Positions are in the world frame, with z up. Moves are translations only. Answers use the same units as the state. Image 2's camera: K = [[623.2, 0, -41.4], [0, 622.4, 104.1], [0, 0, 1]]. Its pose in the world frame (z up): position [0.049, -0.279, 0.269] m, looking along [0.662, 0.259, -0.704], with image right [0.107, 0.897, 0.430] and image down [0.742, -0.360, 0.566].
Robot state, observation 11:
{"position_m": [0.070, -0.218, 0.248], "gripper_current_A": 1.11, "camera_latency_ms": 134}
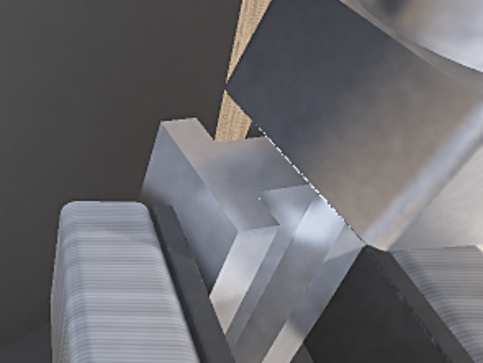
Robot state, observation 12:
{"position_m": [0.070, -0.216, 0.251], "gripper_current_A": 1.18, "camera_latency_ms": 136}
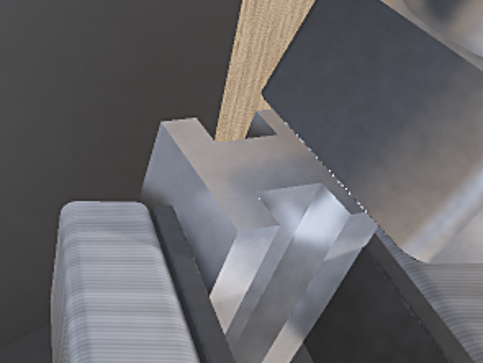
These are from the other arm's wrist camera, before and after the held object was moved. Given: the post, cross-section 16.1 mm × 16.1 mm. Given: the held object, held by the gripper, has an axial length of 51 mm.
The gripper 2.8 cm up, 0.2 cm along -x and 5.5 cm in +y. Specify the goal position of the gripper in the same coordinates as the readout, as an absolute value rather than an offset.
[0.068, -0.161, 0.279]
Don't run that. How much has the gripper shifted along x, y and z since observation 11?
[0.000, 0.002, 0.003]
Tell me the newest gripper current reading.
1.18 A
